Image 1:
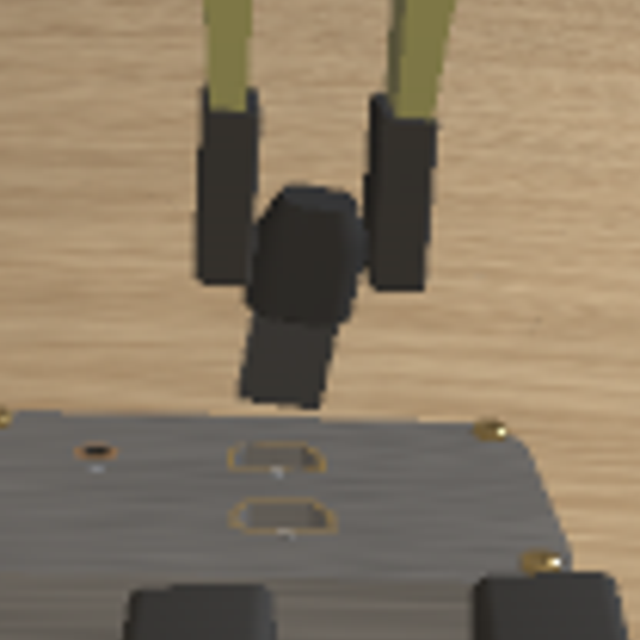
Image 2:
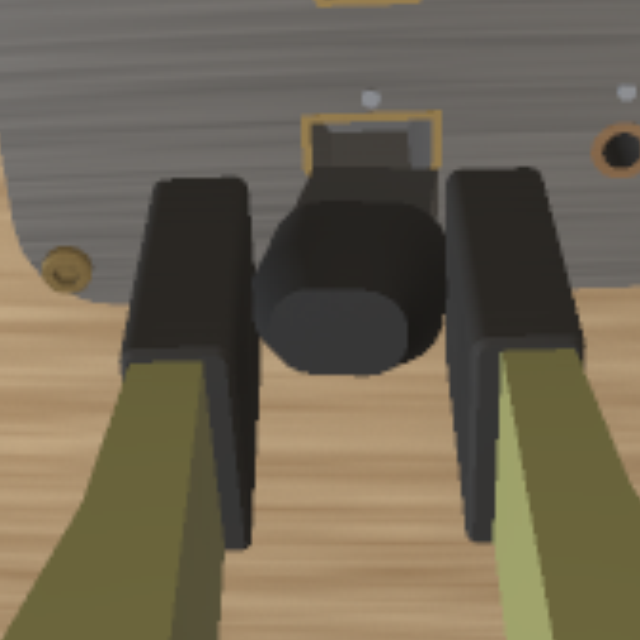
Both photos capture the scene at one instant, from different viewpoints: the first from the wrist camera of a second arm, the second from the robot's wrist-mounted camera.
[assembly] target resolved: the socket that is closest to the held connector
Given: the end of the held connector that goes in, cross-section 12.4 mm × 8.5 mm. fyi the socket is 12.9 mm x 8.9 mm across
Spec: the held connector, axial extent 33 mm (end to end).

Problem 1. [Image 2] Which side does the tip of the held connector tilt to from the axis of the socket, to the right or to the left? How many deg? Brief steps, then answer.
Tip at (376, 206)
30 mm back along its center line: (342, 319)
If it were straight, that would be at (388, 387)
The difference has a component of 41.0 px to the left
At about 12.11 px/mm, that's 41.0 / 12.11 = 3.4 mm
Its tail end leans asin(3.4 / 30) = 7° that way, so its tip points to the right
Answer: Right, 7°

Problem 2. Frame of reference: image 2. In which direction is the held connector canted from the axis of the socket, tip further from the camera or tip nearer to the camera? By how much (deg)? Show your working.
Tip at (376, 206)
30 mm back along its center line: (342, 319)
If it were straight, that would be at (388, 387)
The difference has a component of 64.3 px nearer to the camera
At about 9.69 px/mm, that's 64.3 / 9.69 = 6.6 mm
Its tail end leans asin(6.6 / 30) = 13° that way, so its tip points further from the camera
Answer: Further, 13°
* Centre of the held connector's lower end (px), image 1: (278, 391)
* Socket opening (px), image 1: (275, 456)
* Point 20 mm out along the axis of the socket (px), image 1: (281, 330)
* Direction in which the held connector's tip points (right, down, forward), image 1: [-0.21, 0.74, 0.63]
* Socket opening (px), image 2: (372, 158)
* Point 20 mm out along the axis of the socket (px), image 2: (379, 257)
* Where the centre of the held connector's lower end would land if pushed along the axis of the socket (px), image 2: (372, 157)
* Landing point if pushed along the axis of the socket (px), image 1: (274, 456)

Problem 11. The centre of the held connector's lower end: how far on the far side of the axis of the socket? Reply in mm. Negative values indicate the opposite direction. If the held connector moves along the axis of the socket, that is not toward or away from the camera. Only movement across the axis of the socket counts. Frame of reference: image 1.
0.0
